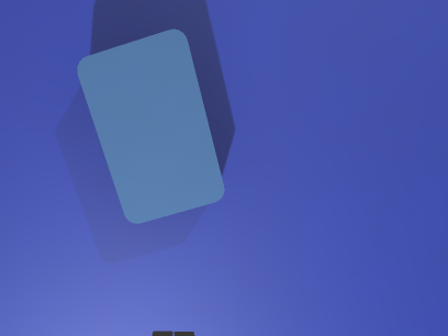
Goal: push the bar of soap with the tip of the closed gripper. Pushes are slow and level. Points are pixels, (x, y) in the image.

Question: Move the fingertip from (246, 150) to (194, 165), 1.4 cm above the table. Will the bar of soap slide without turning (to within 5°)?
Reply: No

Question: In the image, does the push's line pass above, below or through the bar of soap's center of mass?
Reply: Below it

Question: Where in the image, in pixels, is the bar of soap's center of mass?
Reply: (155, 132)

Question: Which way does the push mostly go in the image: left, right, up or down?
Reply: left
